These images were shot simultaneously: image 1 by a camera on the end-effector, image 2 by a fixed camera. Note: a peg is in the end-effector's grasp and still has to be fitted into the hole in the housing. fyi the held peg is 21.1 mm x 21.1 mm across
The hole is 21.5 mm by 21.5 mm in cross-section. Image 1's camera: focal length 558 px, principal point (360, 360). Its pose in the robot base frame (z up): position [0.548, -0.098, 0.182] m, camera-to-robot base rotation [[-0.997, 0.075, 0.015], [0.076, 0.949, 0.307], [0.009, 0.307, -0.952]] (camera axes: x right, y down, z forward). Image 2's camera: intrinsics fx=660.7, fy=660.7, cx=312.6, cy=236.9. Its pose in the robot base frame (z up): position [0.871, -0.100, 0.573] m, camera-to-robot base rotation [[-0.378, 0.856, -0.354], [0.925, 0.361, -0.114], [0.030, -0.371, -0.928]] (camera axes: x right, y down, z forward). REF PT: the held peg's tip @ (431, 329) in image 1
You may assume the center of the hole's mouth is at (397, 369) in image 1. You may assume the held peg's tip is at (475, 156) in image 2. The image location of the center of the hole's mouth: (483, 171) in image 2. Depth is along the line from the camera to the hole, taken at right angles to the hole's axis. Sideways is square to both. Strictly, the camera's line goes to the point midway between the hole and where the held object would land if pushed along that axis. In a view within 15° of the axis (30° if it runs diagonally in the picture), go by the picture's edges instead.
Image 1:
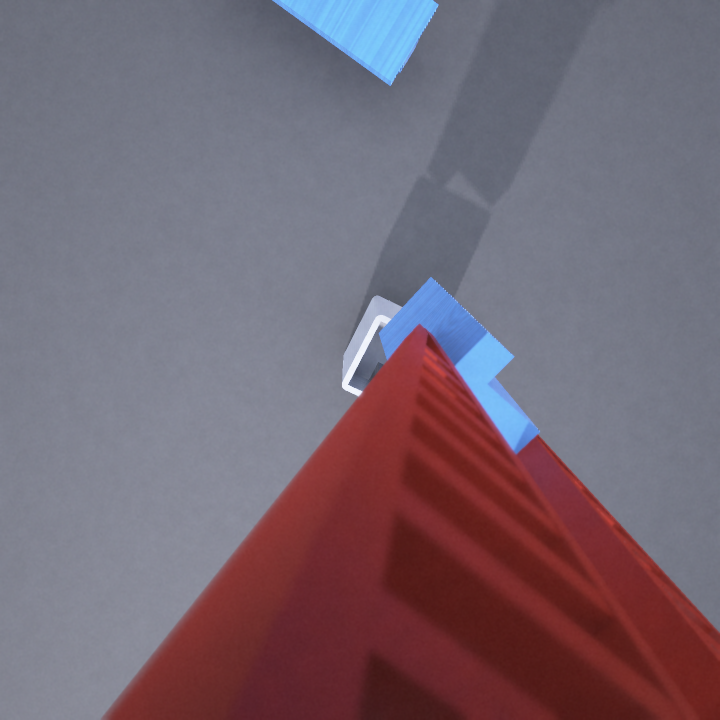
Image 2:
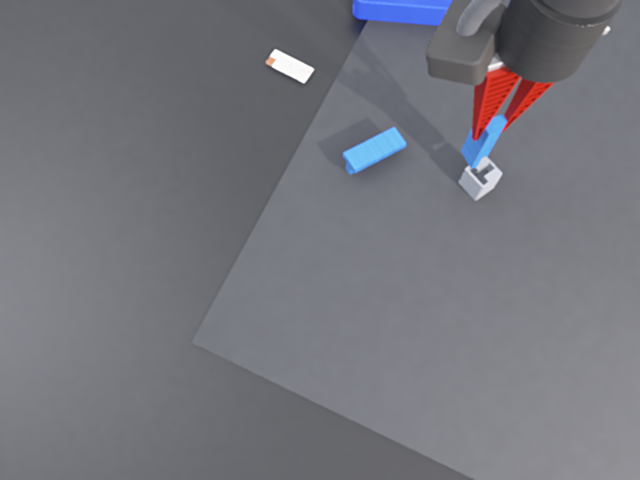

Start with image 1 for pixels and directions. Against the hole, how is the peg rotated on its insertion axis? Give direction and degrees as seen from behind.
Clockwise 16°
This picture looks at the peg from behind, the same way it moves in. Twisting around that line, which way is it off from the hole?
Clockwise.
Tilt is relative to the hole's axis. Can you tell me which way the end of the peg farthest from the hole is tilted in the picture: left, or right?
Right
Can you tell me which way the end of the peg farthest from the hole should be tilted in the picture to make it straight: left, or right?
Left
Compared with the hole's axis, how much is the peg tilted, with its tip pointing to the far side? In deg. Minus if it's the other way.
-1
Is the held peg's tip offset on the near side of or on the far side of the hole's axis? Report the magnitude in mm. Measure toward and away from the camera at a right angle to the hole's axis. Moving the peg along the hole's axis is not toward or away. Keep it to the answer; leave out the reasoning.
8.9 mm to the near side
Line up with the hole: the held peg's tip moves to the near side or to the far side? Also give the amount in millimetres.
8.9 mm to the far side
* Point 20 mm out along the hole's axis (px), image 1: (402, 394)
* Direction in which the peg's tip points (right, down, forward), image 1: [-0.05, -0.31, 0.95]
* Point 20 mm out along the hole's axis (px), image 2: (489, 161)
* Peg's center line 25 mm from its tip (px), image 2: (483, 141)
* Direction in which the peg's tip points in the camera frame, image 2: [-0.05, 0.40, 0.91]
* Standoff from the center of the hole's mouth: 3.5 mm
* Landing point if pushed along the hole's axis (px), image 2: (474, 158)
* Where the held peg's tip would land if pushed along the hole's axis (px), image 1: (430, 326)
